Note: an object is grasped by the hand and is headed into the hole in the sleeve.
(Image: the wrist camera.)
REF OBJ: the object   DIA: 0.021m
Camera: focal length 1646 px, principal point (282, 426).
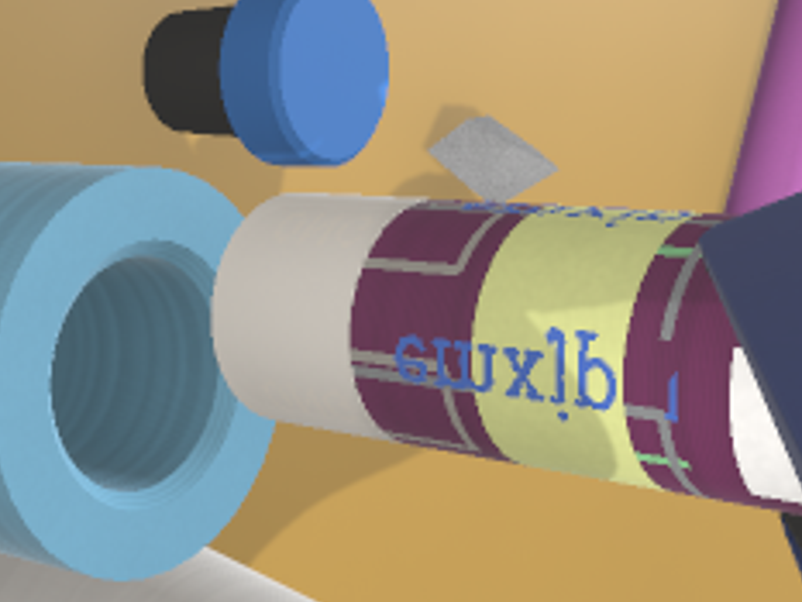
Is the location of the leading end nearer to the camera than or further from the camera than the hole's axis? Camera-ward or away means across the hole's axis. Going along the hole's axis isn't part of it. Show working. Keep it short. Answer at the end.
Leading end at (289, 307), hole at (151, 376)
Gap along the axis ≈ 12.6 mm
Pushed straight in, it lands at (189, 296)
Its miss has a component of 28.7 px further from the camera
Scale that way ≈ 7.18 px/mm
Offset = 28.7 / 7.18 = 4.0 mm
Final answer: further
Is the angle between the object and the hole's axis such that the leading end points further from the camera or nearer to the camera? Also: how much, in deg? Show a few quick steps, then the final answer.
If it were straight, the object would be seen about 51° from end-on
It's seen about 48° from end-on
Its tail end leans 51 - 48 = 3° nearer to the camera, so its leading end points further from the camera
Final answer: 3° further
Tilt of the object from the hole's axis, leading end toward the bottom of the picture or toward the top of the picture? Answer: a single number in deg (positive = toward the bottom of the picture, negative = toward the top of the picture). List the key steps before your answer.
Leading end at (289, 307)
30 mm back along its center line: (565, 339)
If it were straight, that would be at (576, 336)
The difference has a component of 4.5 px toward the bottom of the picture
At about 12.53 px/mm, that's 4.5 / 12.53 = 0.4 mm
Its tail end leans asin(0.4 / 30) = 1° that way, so its leading end points toward the top of the picture
Final answer: -1
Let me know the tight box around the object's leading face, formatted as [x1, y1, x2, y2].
[207, 192, 363, 419]
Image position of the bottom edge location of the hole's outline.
(137, 494)
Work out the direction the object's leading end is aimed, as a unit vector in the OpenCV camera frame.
[-0.73, -0.13, 0.67]
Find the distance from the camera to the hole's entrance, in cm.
15.7 cm
